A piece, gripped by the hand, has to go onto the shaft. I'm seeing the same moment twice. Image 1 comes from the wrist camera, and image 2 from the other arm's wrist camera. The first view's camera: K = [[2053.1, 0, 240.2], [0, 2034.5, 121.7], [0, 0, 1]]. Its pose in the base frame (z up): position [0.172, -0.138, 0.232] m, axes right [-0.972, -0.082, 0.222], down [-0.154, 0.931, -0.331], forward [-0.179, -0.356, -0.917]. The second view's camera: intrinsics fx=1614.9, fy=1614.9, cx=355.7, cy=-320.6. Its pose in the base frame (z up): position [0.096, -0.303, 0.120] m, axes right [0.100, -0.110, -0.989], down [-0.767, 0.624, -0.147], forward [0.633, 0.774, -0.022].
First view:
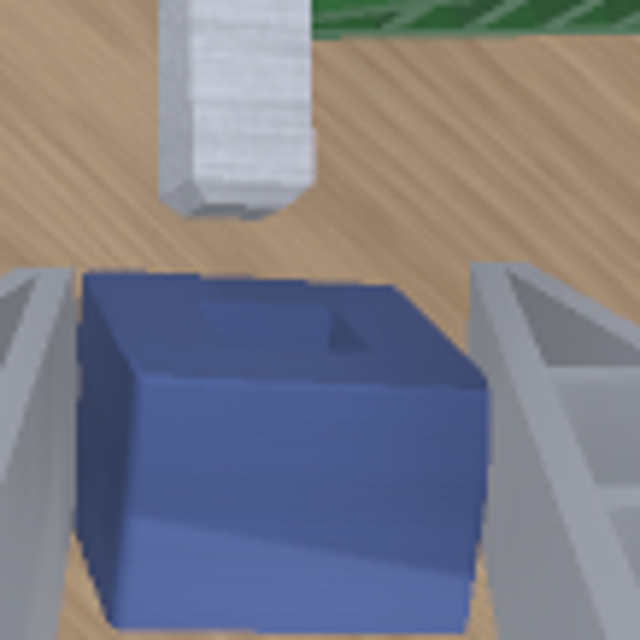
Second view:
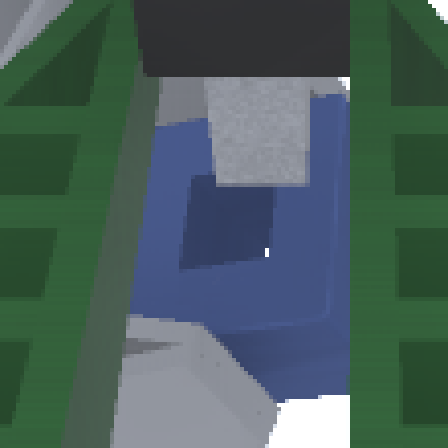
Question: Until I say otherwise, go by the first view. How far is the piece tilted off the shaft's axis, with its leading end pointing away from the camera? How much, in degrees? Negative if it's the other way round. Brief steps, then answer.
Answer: If it were straight, the piece would be seen about 83° from end-on
It's seen about 107° from end-on
Its rear end leans 107 - 83 = 24° away from the camera, so its leading end points towards the camera
Final answer: -24
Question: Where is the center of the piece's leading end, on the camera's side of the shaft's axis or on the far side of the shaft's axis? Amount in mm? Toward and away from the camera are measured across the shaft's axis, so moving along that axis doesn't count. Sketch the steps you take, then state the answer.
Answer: The first view: leading end at (281, 325), shaft at (234, 212)
The second view: leading end at (229, 215), shaft at (264, 152)
Let g be the gap along the axis, d the offset away from the first view's camera, and s the offset to the right in the first view
s ≈ 2.7 mm
In the first view it looks 6.5 mm out along the axis: 0.98 g + 0.17 d = 6.5
In the second view it looks -3.3 mm across the axis (right is positive): 0.91 d - 0.42 s = -3.3
Solving: g = 7.0 mm, d = -2.4 mm
Final answer: Camera's side, 2.4 mm
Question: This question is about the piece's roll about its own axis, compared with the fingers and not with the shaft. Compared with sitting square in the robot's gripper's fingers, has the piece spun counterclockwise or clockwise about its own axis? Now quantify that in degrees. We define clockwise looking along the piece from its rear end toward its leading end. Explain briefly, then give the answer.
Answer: Across its leading end, its midline runs from (107, 317) to (448, 333)
Square in the fingers, that would run from (105, 305) to (457, 346)
So it's rolled about 14° clockwise
Final answer: Clockwise, 14°
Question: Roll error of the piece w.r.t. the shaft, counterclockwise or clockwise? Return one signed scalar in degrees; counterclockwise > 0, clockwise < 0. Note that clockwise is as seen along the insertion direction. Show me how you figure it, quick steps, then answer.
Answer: Across its leading end, its midline runs from (107, 317) to (448, 333)
Matched to the shaft, that would run from (110, 321) to (445, 330)
So it's rolled about 4° counterclockwise
Final answer: 4
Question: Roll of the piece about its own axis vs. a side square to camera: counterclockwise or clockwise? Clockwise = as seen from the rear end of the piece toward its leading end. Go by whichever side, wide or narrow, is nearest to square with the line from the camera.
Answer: Clockwise
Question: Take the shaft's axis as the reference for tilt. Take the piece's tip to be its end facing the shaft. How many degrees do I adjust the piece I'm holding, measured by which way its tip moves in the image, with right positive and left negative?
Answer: -8°
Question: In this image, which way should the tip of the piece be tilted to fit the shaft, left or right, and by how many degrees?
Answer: Left, 8 degrees
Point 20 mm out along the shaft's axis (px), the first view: (237, 557)
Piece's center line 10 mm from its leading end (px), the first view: (260, 490)
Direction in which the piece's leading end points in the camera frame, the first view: [0.12, -0.97, -0.19]
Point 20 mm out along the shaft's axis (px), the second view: (273, 268)
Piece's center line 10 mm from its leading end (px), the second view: (282, 266)
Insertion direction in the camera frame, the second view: [0.00, -0.73, -0.69]
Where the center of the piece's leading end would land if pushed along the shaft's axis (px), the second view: (224, 172)
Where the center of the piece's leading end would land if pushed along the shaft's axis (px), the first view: (280, 204)
